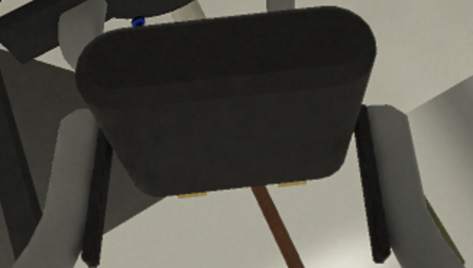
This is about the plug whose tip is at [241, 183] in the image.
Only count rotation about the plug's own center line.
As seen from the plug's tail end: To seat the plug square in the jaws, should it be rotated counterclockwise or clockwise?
Clockwise
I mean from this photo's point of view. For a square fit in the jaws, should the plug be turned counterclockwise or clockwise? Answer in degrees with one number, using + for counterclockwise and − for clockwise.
-4.8
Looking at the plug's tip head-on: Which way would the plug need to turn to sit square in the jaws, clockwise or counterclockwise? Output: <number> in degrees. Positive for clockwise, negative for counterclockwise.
-4.8
